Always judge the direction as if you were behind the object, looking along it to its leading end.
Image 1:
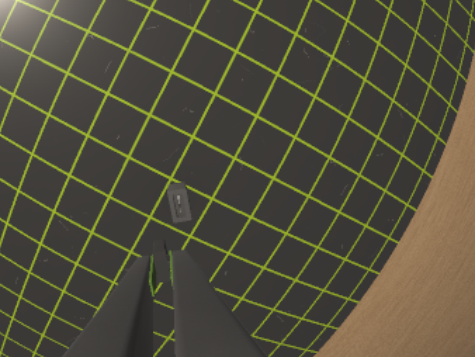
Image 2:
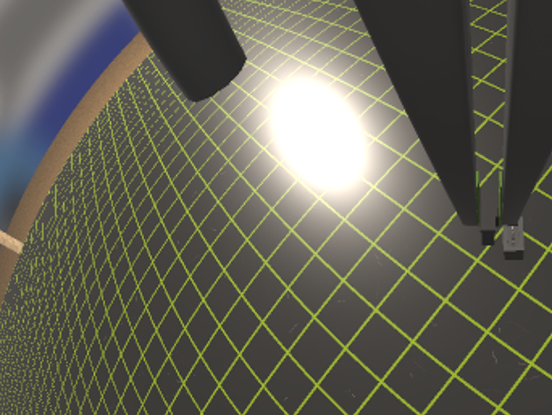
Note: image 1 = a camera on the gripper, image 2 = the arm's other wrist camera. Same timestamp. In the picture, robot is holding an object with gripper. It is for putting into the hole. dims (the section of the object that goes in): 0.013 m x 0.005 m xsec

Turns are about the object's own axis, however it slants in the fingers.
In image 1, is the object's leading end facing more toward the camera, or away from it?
away
